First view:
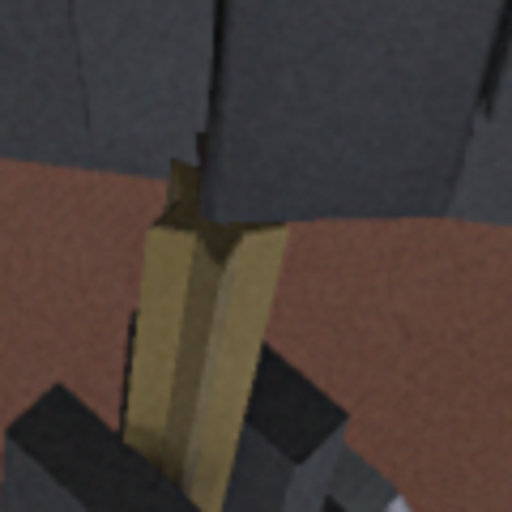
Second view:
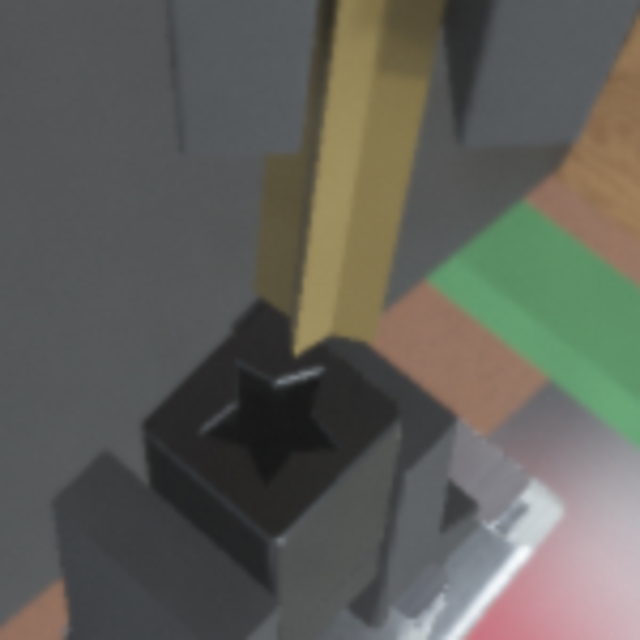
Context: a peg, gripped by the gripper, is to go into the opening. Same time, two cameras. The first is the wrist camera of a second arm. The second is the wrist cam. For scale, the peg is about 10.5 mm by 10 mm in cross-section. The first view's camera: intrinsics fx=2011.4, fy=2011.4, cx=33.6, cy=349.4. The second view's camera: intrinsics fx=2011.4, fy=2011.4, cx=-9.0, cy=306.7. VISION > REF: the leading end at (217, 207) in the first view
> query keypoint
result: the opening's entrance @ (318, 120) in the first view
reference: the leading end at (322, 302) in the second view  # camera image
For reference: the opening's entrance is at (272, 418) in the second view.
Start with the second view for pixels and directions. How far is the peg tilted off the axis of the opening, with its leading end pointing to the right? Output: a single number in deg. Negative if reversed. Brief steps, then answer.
Leading end at (322, 302)
30 mm back along its center line: (352, 96)
If it were straight, that would be at (335, 107)
The difference has a component of 16.6 px to the right
At about 15.11 px/mm, that's 16.6 / 15.11 = 1.1 mm
Its rear end leans asin(1.1 / 30) = 2° that way, so its leading end points to the left
Final answer: -2
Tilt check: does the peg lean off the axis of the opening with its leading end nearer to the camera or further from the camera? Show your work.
If it were straight, the peg would be seen about 26° from end-on
It's seen about 28° from end-on
Its rear end leans 28 - 26 = 2° further from the camera, so its leading end points nearer to the camera
Final answer: nearer
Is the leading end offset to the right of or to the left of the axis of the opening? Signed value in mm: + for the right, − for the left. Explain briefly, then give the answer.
Leading end at (322, 302), opening at (272, 418)
Gap along the axis ≈ 12.5 mm
Pushed straight in, it lands at (317, 365)
Its miss has a component of 43.2 px to the right
Scale that way ≈ 11.82 px/mm
Offset = 43.2 / 11.82 = 3.7 mm
Final answer: 3.7
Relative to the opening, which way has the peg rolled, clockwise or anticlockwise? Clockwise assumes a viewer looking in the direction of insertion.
clockwise
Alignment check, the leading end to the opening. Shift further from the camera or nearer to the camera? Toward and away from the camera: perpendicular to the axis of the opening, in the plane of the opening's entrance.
nearer
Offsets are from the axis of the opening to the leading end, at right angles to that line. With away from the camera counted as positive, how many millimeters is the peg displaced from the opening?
5.2 mm
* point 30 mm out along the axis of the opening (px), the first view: (286, 315)
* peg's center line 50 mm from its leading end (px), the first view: (172, 466)
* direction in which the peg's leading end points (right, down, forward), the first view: [0.01, -0.44, -0.90]
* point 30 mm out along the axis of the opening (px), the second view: (275, 258)
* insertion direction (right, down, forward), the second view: [0.12, 0.43, 0.89]
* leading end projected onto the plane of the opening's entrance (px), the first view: (225, 116)
